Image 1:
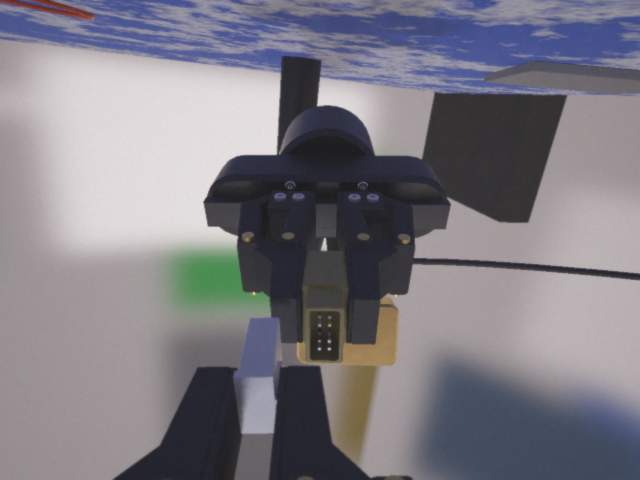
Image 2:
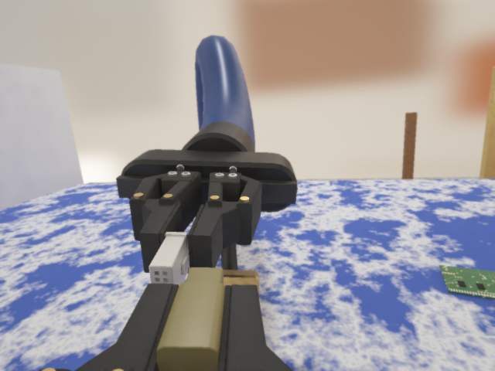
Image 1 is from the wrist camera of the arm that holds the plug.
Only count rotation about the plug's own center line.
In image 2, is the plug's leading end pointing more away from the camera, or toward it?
Toward
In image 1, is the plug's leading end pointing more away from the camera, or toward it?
Away
